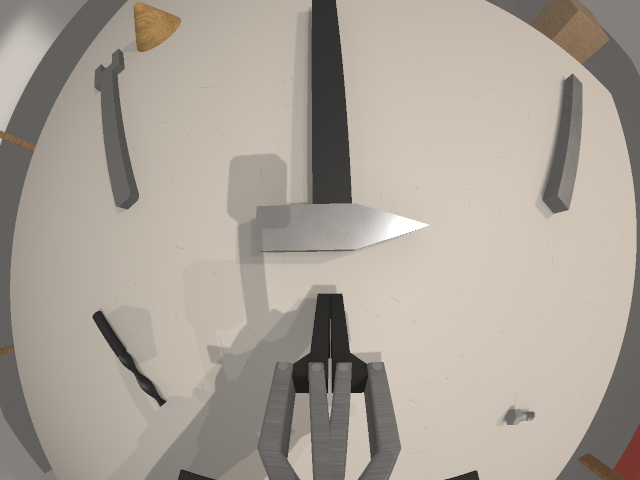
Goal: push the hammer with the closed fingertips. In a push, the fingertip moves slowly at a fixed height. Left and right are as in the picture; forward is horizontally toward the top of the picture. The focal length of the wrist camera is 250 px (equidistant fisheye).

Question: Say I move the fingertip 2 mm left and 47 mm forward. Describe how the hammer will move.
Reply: It slides along with almost no turn.
